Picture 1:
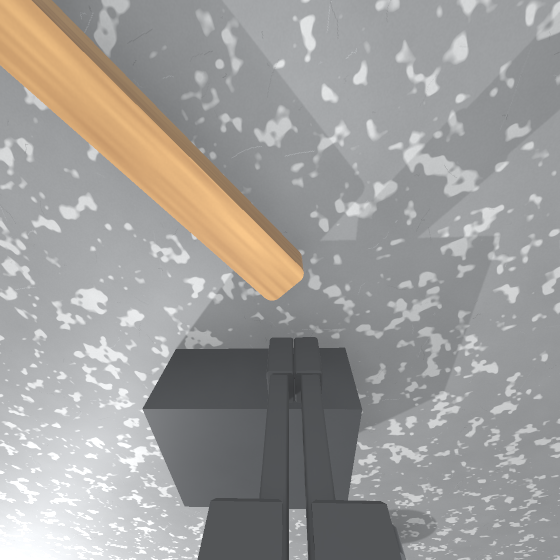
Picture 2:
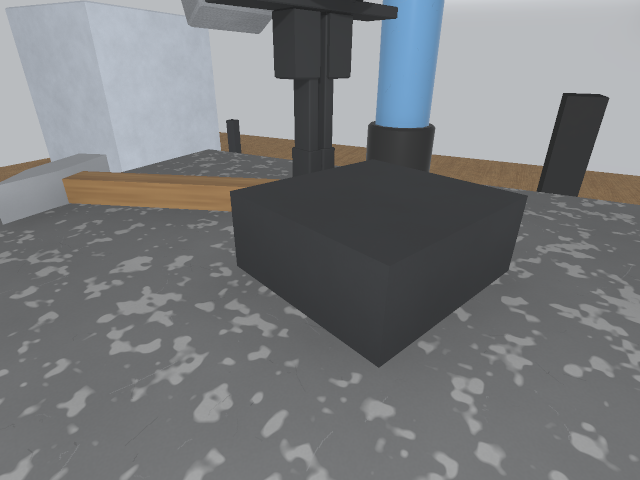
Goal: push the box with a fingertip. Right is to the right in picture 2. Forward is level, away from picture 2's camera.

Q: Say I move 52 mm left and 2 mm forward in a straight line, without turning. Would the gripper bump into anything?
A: No
